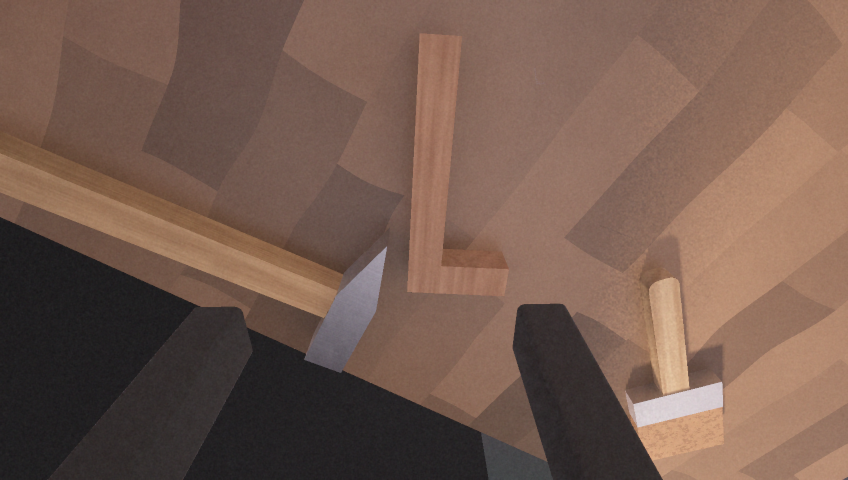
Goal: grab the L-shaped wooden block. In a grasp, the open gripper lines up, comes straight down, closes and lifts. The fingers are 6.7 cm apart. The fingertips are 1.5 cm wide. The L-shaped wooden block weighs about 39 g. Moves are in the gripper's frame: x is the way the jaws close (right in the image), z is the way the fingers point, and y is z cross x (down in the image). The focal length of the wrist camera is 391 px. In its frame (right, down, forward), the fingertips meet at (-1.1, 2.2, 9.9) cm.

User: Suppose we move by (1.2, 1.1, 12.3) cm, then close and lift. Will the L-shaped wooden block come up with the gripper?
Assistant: Yes.

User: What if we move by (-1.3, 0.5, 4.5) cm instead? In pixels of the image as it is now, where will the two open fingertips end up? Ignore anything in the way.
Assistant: (265, 258) and (450, 256)

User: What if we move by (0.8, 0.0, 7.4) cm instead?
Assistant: (335, 215) and (494, 214)

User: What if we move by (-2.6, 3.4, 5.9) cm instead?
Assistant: (259, 302) and (416, 301)
